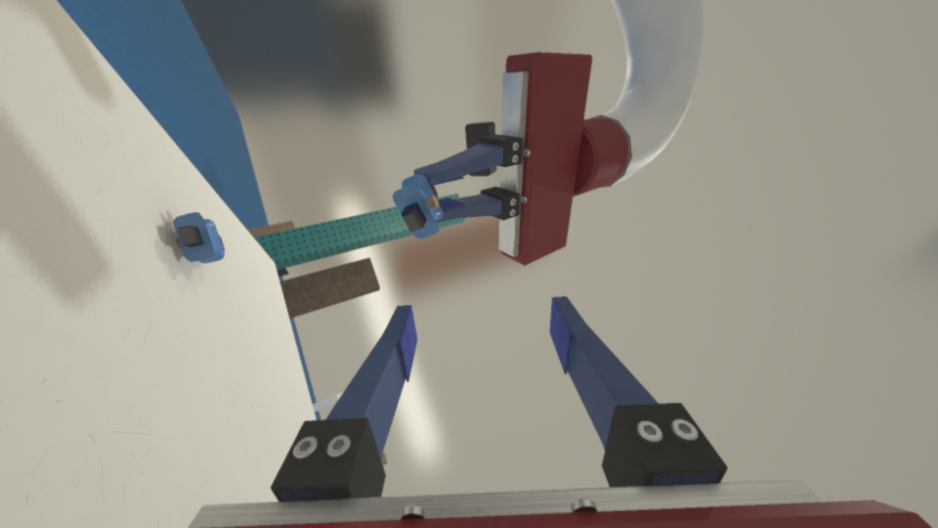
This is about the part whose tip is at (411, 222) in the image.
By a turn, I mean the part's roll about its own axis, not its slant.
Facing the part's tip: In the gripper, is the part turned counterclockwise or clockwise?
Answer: counterclockwise
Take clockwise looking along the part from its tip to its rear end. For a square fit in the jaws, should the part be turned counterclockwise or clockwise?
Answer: clockwise
